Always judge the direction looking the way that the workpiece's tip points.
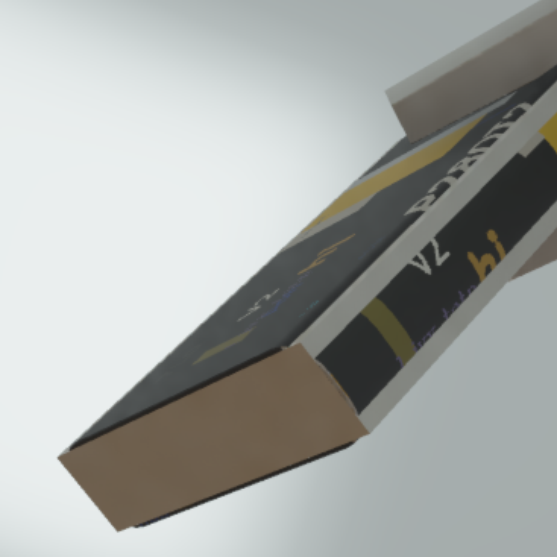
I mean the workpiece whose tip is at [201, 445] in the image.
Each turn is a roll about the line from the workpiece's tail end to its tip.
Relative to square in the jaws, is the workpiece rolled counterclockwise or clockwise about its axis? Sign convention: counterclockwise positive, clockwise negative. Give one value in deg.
-12
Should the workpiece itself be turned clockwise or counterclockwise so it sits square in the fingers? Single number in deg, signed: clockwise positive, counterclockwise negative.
-12
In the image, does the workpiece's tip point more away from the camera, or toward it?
Toward
